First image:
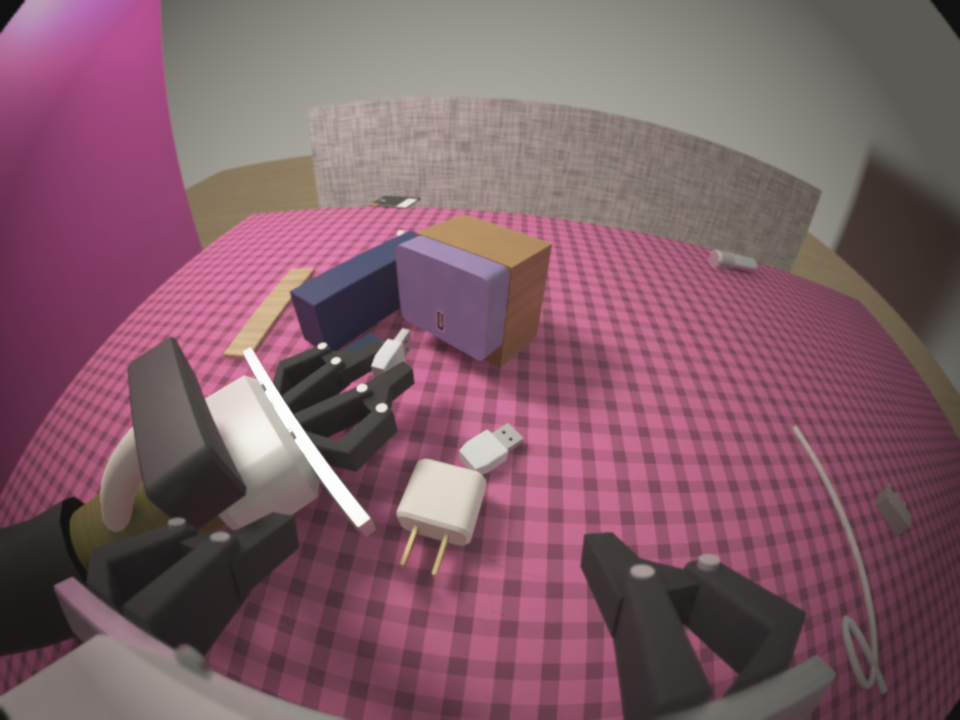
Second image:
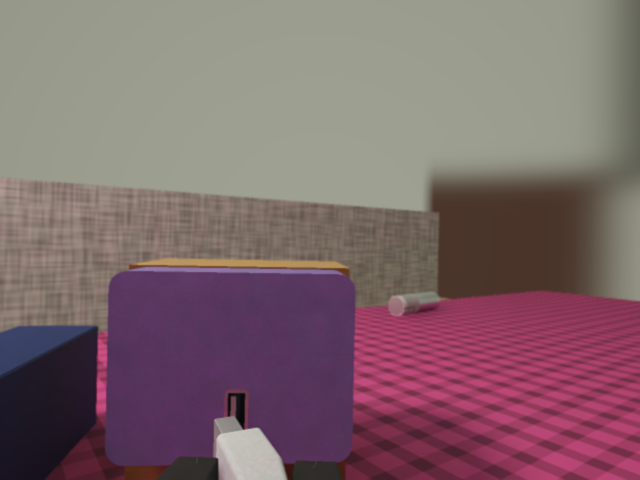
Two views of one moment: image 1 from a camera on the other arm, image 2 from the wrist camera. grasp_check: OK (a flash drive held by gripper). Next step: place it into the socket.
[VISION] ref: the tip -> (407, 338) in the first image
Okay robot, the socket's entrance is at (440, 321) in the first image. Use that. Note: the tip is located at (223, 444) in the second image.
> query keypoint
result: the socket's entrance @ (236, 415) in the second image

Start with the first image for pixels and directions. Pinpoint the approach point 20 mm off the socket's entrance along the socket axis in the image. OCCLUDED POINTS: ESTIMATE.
(415, 338)

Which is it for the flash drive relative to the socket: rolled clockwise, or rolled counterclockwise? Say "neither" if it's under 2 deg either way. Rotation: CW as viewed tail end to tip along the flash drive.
neither

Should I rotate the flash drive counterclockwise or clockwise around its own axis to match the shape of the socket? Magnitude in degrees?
0 deg

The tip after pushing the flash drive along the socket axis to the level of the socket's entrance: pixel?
(440, 316)

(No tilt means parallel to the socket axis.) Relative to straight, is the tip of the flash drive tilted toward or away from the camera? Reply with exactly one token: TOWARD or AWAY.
AWAY

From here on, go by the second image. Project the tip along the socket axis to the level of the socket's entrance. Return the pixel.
(237, 401)

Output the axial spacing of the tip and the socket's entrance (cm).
2.56

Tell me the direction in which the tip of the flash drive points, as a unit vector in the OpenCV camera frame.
[-0.42, -0.02, 0.91]

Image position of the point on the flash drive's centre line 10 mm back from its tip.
(235, 467)

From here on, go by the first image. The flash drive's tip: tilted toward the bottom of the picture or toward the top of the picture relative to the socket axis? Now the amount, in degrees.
15 deg up

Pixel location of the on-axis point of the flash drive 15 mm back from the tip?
(394, 356)

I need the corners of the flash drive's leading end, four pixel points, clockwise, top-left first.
(402, 328), (410, 329), (412, 347), (404, 345)

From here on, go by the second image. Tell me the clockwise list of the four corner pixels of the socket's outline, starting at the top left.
(227, 392), (245, 392), (244, 437), (226, 437)

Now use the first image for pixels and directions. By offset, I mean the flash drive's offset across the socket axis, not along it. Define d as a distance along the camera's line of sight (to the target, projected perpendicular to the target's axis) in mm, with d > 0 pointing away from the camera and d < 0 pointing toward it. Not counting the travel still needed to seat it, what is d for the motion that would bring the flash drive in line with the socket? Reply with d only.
2.8

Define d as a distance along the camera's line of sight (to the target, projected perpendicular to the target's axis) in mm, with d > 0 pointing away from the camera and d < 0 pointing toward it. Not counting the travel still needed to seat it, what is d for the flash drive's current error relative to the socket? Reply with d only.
-2.8
